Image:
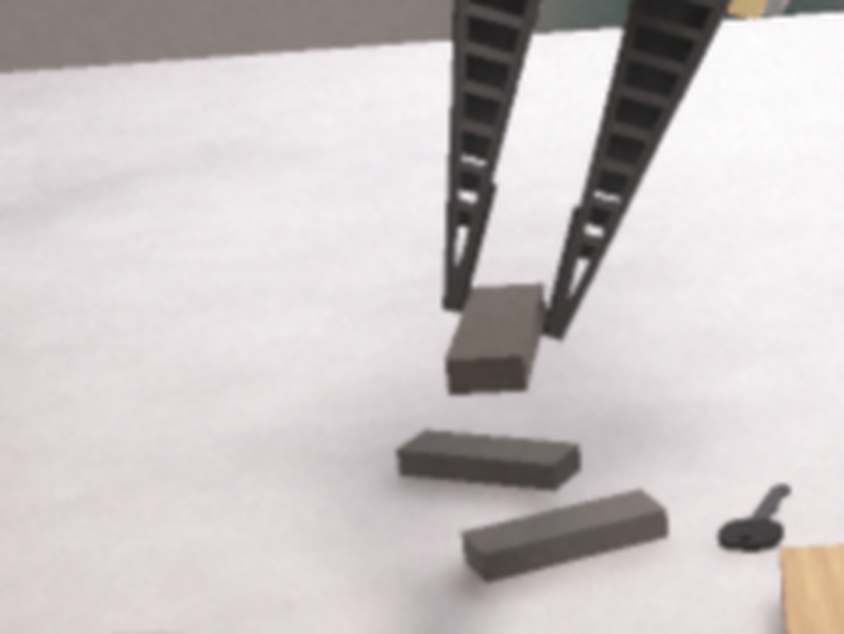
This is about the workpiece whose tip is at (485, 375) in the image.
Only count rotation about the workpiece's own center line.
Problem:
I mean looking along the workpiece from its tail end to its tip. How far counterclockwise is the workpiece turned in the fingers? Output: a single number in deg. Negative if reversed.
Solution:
-20
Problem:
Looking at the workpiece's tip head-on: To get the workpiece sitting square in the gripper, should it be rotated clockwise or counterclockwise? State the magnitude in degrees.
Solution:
Clockwise, 20 degrees
